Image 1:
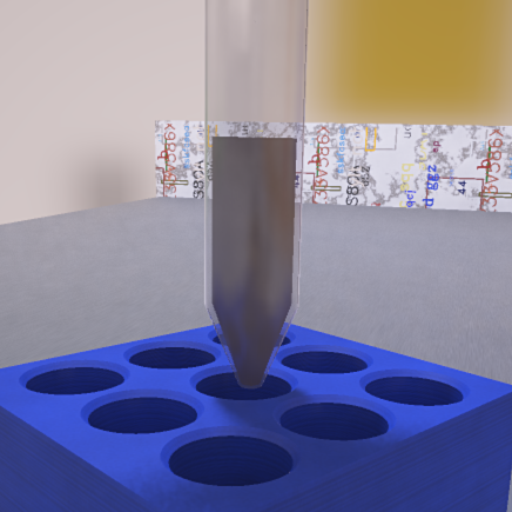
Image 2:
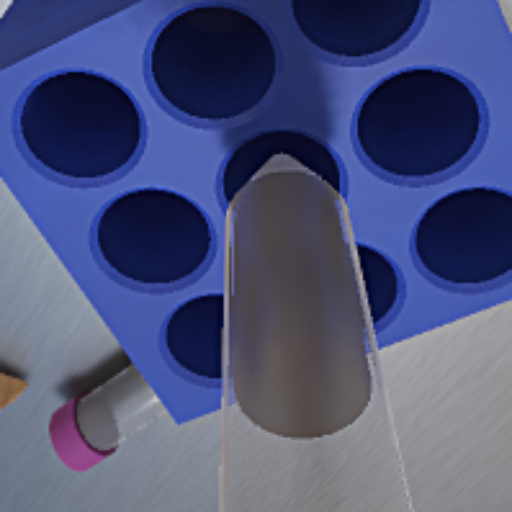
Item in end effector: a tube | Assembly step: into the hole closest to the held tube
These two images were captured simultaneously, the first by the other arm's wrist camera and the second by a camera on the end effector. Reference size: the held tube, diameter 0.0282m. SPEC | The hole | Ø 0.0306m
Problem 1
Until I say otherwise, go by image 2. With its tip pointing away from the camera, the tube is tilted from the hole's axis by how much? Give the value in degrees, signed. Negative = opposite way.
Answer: 0
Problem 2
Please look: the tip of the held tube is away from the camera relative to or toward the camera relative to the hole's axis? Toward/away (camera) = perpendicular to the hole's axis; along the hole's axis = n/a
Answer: Toward
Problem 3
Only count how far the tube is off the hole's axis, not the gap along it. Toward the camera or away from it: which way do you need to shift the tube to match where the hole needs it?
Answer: Away
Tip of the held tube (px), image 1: (250, 384)
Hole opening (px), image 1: (243, 381)
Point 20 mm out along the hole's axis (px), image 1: (244, 320)
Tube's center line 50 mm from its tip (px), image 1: (253, 222)
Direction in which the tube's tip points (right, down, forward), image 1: [-0.02, 0.97, 0.25]
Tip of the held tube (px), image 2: (281, 165)
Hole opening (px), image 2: (281, 187)
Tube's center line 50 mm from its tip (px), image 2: (294, 296)
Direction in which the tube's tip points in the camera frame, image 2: [0.02, -0.39, 0.92]
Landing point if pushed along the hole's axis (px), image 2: (281, 163)
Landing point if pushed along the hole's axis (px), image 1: (250, 388)
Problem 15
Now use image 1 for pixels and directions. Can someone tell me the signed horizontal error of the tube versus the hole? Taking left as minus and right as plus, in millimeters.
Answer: +2 mm
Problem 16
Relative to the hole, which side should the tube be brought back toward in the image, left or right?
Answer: Left
